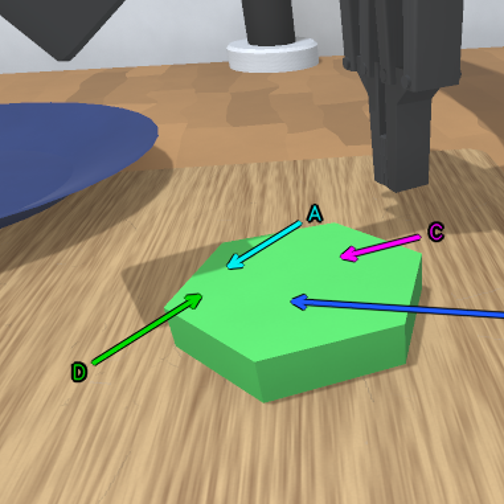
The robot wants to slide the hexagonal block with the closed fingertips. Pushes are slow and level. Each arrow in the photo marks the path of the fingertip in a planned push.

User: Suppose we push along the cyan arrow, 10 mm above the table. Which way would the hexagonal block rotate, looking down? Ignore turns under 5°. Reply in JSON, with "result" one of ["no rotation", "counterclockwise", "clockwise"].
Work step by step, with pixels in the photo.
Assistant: The push goes from (299, 223) to (229, 266).
In the photo, it goes mostly left.
The center of mass is at (305, 297). Projected to the push's height, it's at (304, 291).
The push's line passes above the center of mass.
Pushing left, above the center of mass, turns it counterclockwise.
Answer: {"result": "counterclockwise"}
